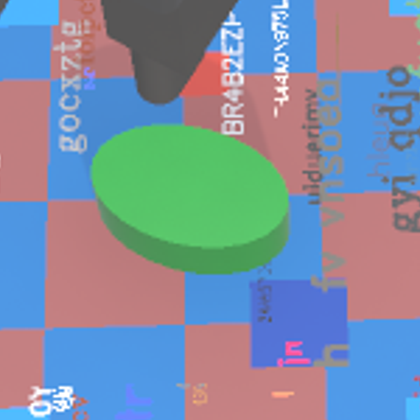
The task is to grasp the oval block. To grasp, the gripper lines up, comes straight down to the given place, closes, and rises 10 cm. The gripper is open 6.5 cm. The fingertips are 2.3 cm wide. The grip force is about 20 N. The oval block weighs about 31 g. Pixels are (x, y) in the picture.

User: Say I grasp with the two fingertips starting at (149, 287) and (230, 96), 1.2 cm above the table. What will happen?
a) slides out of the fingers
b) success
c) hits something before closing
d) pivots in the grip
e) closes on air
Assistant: b
